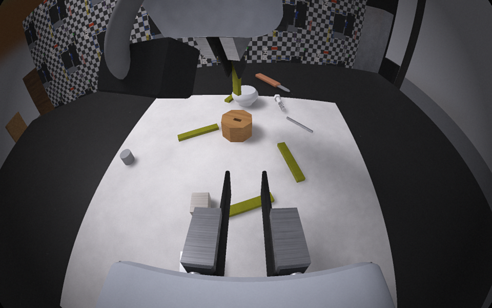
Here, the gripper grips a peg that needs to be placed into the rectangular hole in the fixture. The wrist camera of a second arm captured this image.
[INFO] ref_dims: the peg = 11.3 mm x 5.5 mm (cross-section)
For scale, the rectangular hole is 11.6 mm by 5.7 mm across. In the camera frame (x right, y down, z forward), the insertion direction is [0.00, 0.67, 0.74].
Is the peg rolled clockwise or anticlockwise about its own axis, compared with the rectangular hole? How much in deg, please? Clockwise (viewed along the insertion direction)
Unclear from this view: somewhere between 40.0° clockwise and 10.0° anticlockwise. I'd look again from closer, or from another side.

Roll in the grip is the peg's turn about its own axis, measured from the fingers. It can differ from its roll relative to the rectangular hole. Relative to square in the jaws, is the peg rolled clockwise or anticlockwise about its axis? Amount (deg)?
Hard to tell from this view: probably between 71.0° clockwise and 20.0° clockwise. A closer look or another angle would help.

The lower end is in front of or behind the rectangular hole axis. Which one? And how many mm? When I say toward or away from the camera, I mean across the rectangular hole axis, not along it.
Hard to tell from this view: somewhere between 6.0 mm in front and 5.0 mm behind. I'd look again from closer, or from another side.

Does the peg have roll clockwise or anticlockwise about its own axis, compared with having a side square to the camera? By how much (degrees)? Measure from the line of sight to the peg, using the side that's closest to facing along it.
Unclear from this view: somewhere between 10.0° anticlockwise and 60.0° anticlockwise. I'd look again from closer, or from another side.

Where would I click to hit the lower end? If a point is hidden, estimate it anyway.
(237, 93)

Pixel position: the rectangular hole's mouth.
(237, 119)

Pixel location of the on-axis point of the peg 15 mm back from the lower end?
(236, 83)

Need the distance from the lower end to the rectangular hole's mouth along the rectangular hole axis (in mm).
41.2 mm

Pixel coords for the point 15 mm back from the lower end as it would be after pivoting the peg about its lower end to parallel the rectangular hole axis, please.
(236, 83)

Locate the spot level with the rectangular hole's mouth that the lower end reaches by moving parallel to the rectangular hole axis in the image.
(238, 118)
